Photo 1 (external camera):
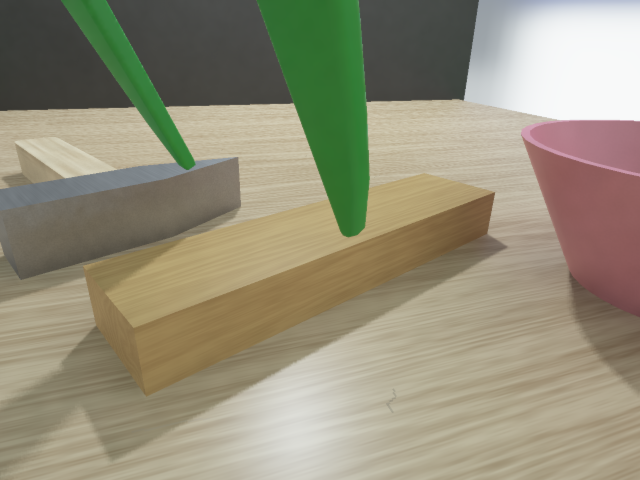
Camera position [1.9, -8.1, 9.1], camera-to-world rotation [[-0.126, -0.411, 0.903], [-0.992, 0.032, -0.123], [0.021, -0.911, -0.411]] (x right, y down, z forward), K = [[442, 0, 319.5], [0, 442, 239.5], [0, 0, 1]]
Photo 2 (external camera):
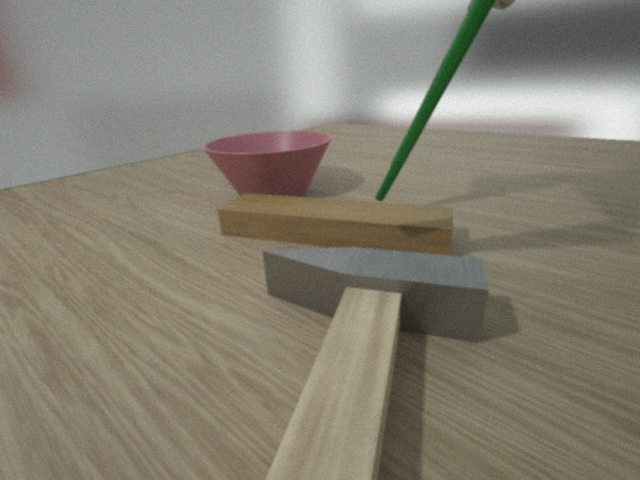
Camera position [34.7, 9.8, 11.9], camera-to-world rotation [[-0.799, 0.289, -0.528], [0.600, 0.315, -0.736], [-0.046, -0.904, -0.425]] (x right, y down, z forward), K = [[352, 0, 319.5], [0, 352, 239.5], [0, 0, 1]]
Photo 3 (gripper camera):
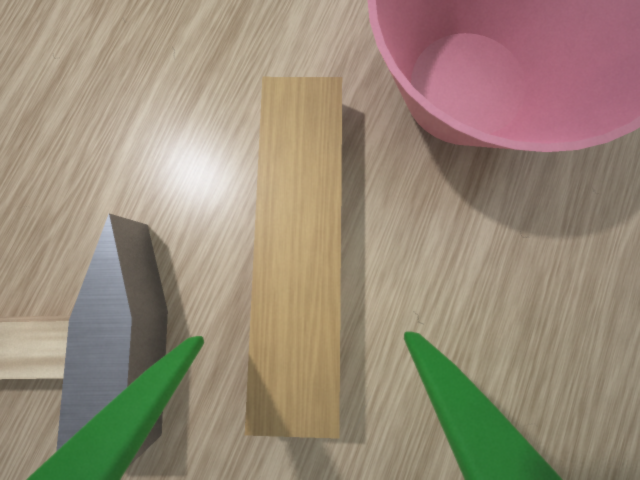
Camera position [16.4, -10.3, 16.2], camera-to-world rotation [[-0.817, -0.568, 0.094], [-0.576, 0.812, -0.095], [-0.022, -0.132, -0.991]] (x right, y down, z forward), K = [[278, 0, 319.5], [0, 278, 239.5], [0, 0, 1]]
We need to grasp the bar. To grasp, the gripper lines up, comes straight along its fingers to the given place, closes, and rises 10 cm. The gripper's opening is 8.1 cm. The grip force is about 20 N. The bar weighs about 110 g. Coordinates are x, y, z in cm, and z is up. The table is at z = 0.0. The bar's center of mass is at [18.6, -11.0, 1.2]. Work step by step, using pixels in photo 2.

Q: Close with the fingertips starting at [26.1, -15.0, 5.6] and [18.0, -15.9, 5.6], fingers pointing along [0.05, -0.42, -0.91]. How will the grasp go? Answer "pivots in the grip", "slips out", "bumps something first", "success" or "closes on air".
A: Open fingertips: [213, 175] and [299, 156]
Their height above the table: 5.6 cm
Way in: clear.
Between the pads: nothing. They close 3.6 cm short of it.
Answer: closes on air
